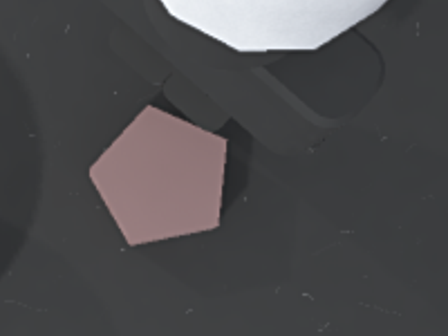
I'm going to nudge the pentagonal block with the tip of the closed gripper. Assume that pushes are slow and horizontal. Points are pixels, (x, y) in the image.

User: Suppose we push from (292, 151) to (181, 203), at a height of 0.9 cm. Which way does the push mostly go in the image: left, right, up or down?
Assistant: left

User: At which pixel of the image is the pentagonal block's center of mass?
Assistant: (161, 179)

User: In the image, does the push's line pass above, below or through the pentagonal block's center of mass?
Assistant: Below it

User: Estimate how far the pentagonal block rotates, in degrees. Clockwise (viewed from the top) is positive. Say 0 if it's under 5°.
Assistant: 32
